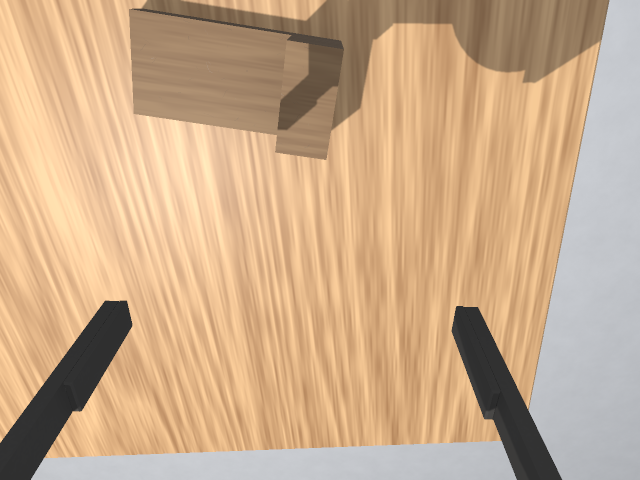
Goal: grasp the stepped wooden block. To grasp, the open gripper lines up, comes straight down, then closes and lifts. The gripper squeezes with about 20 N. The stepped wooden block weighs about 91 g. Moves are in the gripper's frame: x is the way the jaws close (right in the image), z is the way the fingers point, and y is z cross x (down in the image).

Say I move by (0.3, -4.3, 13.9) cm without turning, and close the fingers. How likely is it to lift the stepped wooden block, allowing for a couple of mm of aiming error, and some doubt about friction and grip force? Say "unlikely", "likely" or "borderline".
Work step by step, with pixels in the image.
Open fingertips: (218, 93) and (408, 96)
Their height above the table: 2.1 cm
Way in: clear.
The fingers overlap it by 2.9 cm from their tips.
Width at the pads: 2.7 cm
Once gripped, the pads press on it about 5° from head-on.
Weight: about 91 g
Center of mass: (257, 83), 2.8 cm horizontally from the middle of where it's gripped
The pads can hold that.
Answer: likely
